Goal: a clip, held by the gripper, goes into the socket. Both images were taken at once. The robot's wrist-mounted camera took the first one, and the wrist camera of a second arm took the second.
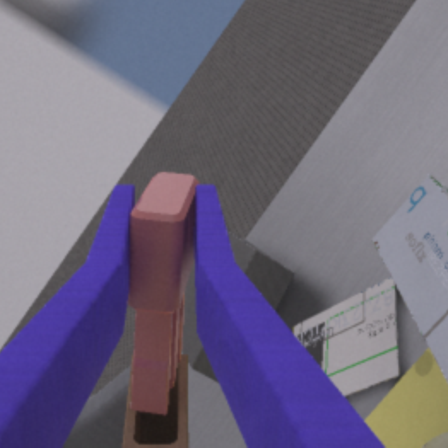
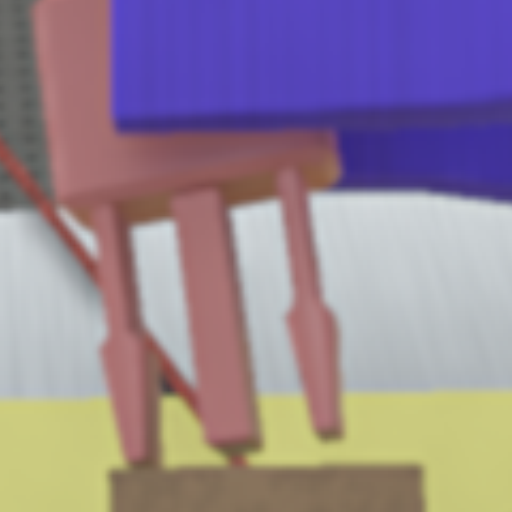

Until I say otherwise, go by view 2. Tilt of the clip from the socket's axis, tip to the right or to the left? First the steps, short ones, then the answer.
Tip at [235, 450]
20 mm back along its center line: [204, 220]
If it were straight, that would be at [232, 215]
The difference has a component of 28.9 px to the left
At about 11.8 px/mm, that's 28.9 / 11.8 = 2.4 mm
Its back end leans asin(2.4 / 20) = 7° that way, so its tip points to the right
=> right
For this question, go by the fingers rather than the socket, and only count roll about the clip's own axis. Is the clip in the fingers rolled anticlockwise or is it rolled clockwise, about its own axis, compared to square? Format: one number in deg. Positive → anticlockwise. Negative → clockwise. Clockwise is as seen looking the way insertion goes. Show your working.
Across its tip, its midline runs from [132, 468] to [341, 433]
Square in the fingers, that would run from [129, 465] to [341, 436]
So it's rolled about 9° clockwise
=> -9
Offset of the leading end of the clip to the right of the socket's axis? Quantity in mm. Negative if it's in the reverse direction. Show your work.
Tip at [235, 450], socket at [266, 472]
Gap along the axis ≈ 1.9 mm
Pushed straight in, it lands at [236, 473]
Its miss has a component of 30.0 px to the left
Scale that way ≈ 12.01 px/mm
Offset = 30.0 / 12.01 = 2.5 mm
=> -2.5
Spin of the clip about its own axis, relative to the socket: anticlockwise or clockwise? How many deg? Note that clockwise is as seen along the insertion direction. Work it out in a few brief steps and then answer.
Across its tip, its midline runs from [132, 468] to [341, 433]
Matched to the socket, that would run from [129, 465] to [341, 436]
So it's rolled about 10° clockwise
=> 10 degrees clockwise
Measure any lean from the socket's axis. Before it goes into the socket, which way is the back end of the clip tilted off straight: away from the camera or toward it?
The back end is tilted 2° away from the camera.
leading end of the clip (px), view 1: [157, 381]
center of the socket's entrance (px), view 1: [157, 398]
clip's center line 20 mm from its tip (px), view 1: [162, 291]
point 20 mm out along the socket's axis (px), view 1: [158, 314]
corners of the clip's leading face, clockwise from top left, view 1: [150, 353], [181, 357], [166, 414], [130, 409]
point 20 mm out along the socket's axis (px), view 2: [262, 237]
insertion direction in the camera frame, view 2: [0.01, 1.00, -0.09]
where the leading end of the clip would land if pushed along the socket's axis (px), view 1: [157, 389]
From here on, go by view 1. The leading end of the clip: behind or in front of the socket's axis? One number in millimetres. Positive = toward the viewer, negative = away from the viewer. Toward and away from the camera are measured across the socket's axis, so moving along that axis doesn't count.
-2.5
